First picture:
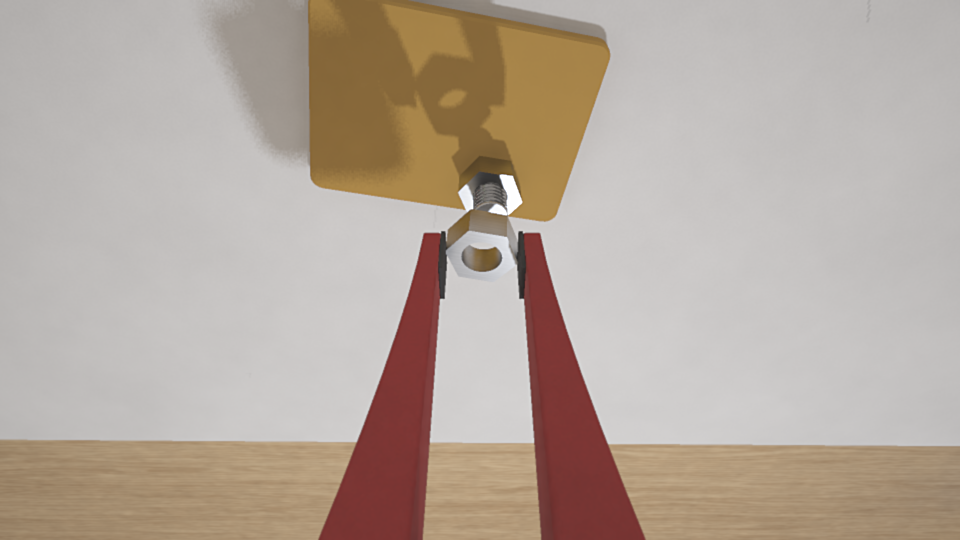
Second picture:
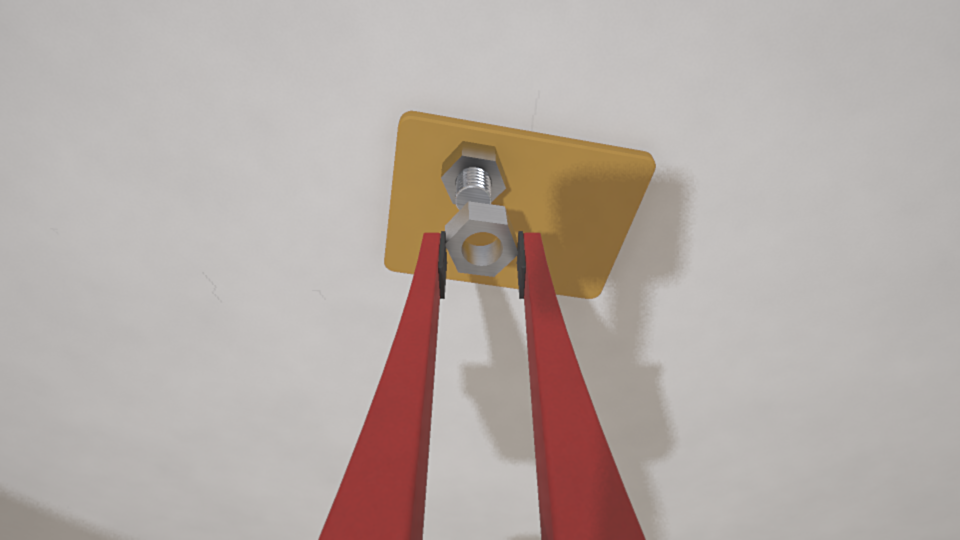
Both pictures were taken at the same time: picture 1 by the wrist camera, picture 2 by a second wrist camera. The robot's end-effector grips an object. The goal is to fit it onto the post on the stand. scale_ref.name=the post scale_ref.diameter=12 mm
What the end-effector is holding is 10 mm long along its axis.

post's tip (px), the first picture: [490, 217]
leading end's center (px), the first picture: [483, 234]
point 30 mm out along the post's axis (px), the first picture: [491, 279]
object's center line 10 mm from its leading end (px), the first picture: [481, 257]
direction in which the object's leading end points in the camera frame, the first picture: [0.04, -0.70, 0.71]
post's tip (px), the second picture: [473, 201]
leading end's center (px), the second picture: [480, 229]
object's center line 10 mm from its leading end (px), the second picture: [482, 248]
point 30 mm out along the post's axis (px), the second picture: [471, 261]
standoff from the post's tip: 12.1 mm
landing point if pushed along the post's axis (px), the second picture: [480, 207]
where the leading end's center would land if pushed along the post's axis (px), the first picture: [483, 211]
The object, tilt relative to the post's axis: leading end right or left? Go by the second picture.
left
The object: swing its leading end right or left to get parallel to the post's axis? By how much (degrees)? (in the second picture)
right, 2°
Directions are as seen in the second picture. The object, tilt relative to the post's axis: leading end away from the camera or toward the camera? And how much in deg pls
away, 3°
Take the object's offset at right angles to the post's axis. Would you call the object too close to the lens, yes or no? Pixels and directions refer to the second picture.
No
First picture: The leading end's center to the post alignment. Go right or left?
right
